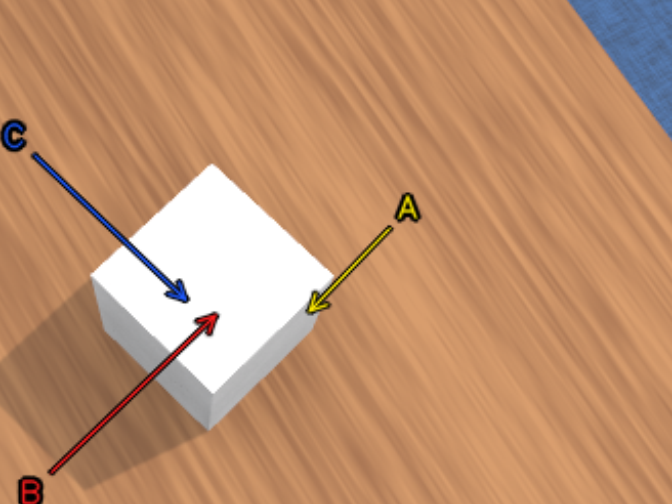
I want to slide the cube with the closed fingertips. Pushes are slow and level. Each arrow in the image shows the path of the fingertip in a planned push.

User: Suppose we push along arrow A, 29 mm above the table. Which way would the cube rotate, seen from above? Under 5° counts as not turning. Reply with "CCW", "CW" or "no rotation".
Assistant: CW
